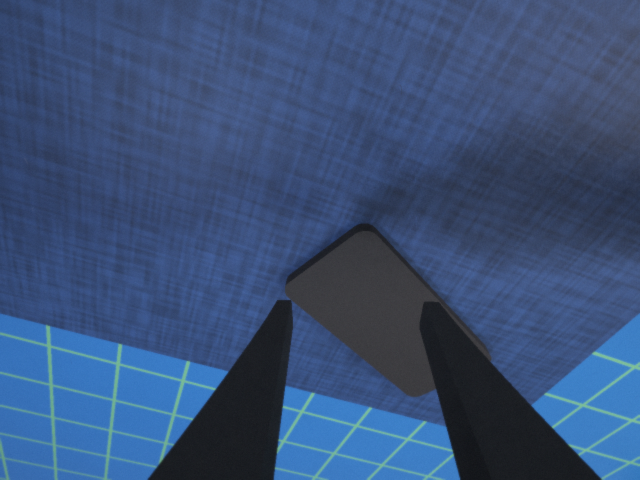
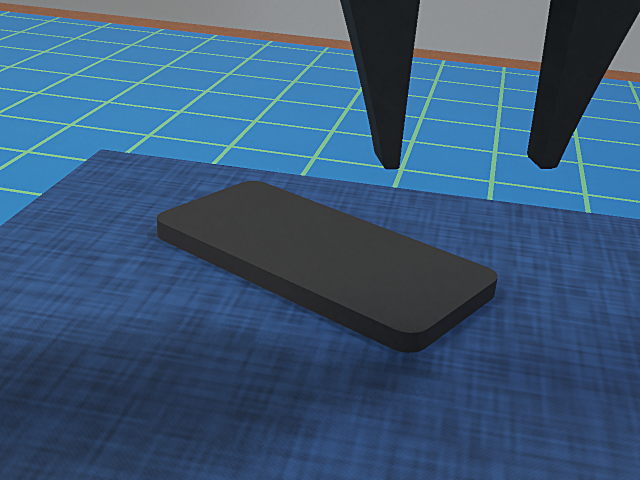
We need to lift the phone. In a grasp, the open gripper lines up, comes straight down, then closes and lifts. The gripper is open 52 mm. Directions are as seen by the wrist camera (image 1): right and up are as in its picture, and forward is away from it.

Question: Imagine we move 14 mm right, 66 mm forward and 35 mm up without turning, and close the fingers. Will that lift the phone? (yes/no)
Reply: no

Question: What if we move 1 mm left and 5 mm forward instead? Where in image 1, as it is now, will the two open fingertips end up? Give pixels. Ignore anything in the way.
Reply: (290, 309) and (414, 310)

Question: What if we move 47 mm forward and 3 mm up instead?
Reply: (299, 288) and (395, 289)
